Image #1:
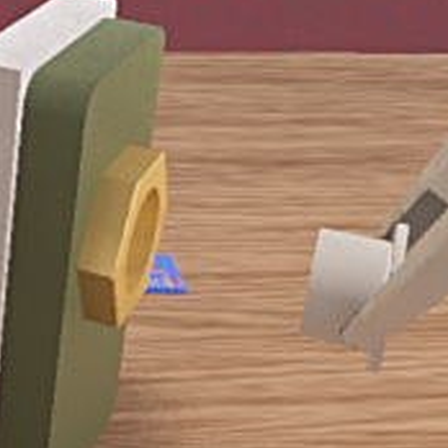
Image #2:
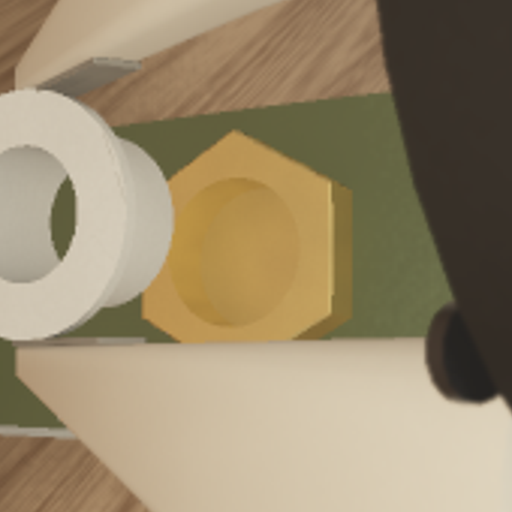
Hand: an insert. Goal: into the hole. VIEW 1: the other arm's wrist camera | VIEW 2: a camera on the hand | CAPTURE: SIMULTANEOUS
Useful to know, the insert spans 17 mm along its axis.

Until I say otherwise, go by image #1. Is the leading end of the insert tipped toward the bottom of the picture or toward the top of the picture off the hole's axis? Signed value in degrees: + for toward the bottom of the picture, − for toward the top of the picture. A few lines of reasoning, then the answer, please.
Leading end at (309, 281)
10 mm back along its center line: (358, 292)
If it were straight, that would be at (358, 294)
The difference has a component of 1.6 px toward the top of the picture
At about 4.87 px/mm, that's 1.6 / 4.87 = 0.3 mm
Its rear end leans asin(0.3 / 10) = 2° that way, so its leading end points toward the bottom of the picture
Answer: 2
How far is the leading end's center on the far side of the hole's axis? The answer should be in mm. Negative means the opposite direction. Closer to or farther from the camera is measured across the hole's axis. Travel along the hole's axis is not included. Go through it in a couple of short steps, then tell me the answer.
Image #1: leading end at (309, 281), hole at (142, 240)
Image #2: leading end at (100, 221), hole at (232, 252)
Let g be the gap along the axis, d the offset away from image #1's camera, and s the offset downward in image #1
s ≈ -0.1 mm
In image #1 it looks 35.5 mm out along the axis: 0.98 g + 0.21 d = 35.5
In image #2 it looks 0.2 mm across the axis (down is positive): 0.98 d - 0.21 s = 0.2
Solving: g = 36.2 mm, d = 0.2 mm
Answer: 0.2
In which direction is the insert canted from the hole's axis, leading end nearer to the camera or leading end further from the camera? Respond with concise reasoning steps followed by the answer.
If it were straight, the insert would be seen about 85° from end-on
It's seen about 89° from end-on
Its rear end leans 89 - 85 = 4° further from the camera, so its leading end points nearer to the camera
Answer: Nearer
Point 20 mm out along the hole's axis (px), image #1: (232, 263)
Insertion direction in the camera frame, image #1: [-0.91, -0.22, 0.35]
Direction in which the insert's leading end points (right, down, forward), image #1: [-0.94, -0.20, 0.28]
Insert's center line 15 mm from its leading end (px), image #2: (29, 215)
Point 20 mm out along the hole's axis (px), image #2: (165, 235)
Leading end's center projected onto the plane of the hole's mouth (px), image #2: (232, 253)
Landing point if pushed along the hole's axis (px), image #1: (142, 239)
